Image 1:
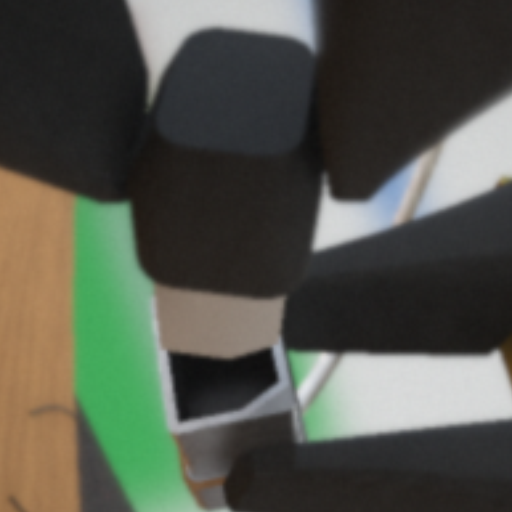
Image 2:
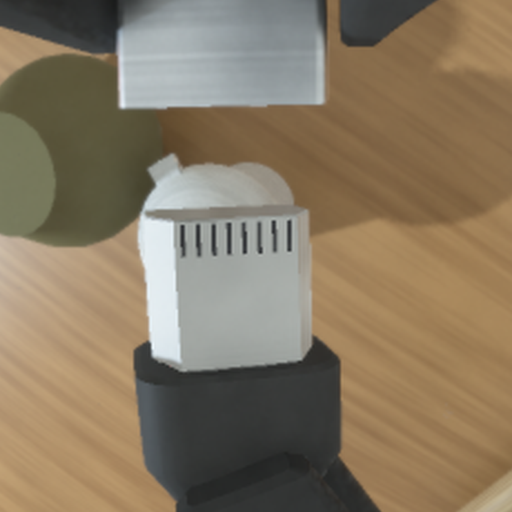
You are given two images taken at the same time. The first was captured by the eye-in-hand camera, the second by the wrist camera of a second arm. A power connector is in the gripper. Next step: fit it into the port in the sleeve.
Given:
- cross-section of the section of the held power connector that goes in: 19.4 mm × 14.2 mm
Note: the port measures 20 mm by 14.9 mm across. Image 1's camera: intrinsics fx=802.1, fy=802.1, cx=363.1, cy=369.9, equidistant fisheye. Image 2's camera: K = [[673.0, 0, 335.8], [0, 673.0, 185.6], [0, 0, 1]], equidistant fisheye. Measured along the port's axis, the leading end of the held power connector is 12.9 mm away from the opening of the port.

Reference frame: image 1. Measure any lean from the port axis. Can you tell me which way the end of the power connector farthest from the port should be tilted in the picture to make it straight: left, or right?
Left
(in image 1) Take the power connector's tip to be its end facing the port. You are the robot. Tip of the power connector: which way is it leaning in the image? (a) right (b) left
b
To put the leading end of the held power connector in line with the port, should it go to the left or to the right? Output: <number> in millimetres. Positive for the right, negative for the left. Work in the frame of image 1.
-3.1
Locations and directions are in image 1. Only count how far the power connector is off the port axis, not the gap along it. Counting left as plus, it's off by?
-3.1 mm
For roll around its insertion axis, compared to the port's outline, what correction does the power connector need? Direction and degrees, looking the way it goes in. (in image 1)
Counterclockwise 17°
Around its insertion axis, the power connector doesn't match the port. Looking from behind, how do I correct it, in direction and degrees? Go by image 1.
Counter-clockwise by 17°
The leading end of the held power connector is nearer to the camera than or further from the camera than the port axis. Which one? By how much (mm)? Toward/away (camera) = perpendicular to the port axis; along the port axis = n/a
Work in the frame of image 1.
0.4 mm further
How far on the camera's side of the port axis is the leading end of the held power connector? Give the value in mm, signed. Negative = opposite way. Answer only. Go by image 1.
-0.4
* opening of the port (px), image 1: (219, 349)
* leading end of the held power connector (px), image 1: (229, 292)
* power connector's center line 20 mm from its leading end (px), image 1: (233, 189)
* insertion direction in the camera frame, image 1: [-0.02, 0.46, 0.89]
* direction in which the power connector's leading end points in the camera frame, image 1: [-0.16, 0.47, 0.87]
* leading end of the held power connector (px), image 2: (226, 211)
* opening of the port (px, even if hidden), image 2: (231, 100)
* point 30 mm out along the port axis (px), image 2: (241, 335)
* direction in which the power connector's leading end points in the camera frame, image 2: [-0.02, -1.00, -0.06]
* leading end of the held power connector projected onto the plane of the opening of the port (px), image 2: (222, 102)
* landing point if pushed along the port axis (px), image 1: (240, 341)
